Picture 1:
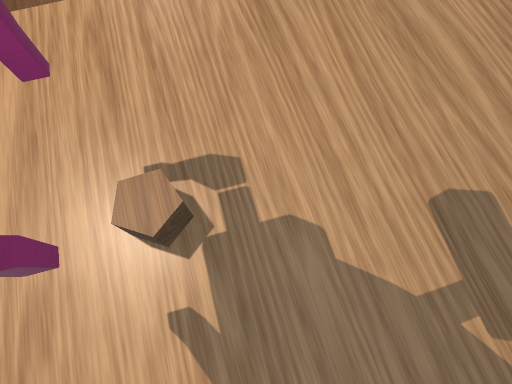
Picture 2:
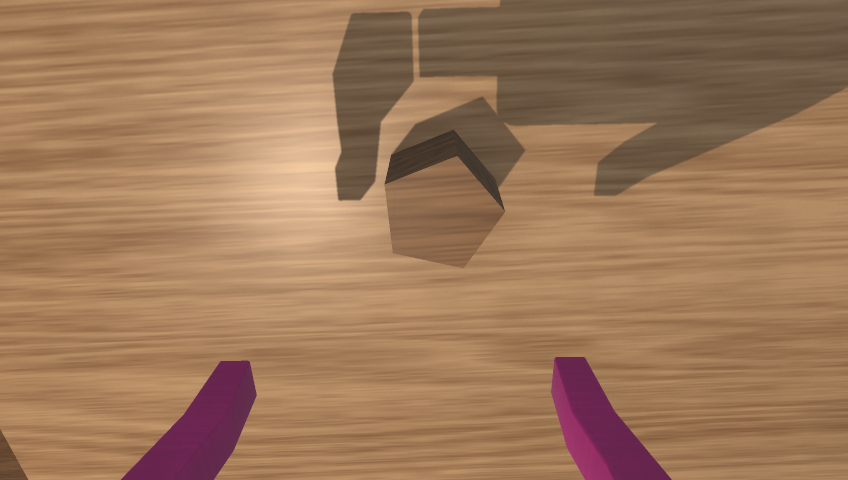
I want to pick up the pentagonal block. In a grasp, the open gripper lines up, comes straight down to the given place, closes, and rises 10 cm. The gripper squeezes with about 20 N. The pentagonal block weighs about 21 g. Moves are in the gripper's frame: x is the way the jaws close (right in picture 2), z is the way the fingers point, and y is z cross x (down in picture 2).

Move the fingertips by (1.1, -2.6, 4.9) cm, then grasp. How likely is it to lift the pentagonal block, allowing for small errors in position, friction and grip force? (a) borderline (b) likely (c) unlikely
a

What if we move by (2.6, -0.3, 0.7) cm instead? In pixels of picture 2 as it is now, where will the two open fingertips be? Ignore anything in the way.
(348, 353) and (640, 349)

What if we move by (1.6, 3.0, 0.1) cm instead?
(322, 454) and (596, 452)
